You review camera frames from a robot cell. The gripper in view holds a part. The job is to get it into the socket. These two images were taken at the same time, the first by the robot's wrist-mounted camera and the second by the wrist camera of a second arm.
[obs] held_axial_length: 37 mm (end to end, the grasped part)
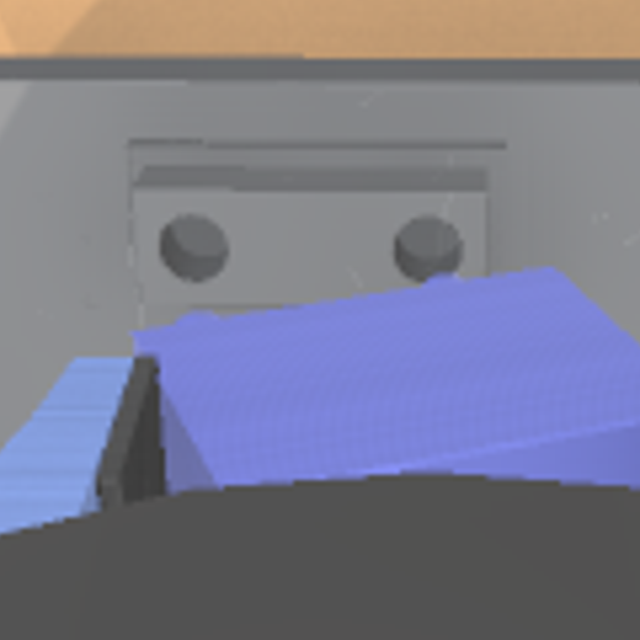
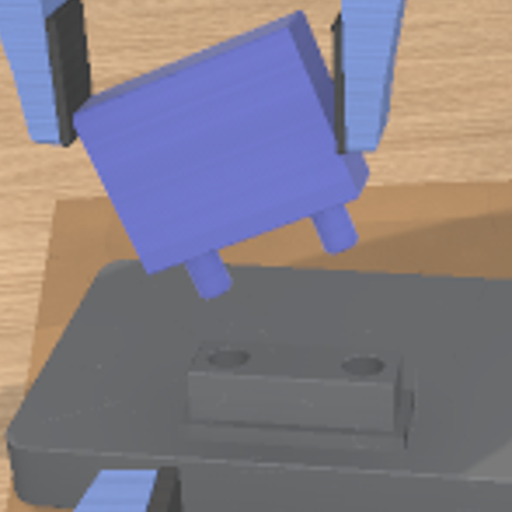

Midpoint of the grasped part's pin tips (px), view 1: (320, 318)
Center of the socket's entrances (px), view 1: (310, 250)
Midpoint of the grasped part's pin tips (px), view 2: (279, 270)
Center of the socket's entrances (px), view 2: (295, 361)
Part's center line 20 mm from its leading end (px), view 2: (230, 161)
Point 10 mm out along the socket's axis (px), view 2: (293, 310)
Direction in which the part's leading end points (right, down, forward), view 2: [0.38, 0.81, 0.45]
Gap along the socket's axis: 17 mm
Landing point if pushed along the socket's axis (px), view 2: (283, 357)
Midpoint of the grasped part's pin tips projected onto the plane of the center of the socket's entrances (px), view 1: (333, 260)

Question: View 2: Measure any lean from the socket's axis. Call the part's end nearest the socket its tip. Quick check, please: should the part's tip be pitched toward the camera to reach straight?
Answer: No

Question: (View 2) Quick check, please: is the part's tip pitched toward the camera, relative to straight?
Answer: Yes

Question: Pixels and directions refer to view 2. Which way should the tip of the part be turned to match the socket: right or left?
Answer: Left

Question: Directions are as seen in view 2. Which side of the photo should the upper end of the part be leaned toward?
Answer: The right.

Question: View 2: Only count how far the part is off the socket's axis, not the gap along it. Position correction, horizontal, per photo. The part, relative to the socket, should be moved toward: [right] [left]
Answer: Right

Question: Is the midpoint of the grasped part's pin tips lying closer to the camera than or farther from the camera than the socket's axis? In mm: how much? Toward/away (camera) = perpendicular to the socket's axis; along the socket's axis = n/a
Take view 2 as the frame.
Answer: 1 mm farther

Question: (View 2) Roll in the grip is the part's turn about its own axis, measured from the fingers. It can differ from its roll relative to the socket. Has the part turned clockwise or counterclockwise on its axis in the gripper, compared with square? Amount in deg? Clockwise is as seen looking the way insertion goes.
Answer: 1 deg clockwise

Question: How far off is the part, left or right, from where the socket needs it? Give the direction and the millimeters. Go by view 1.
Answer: 3 mm right

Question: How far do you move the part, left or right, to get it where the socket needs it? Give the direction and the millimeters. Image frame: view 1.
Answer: 3 mm left
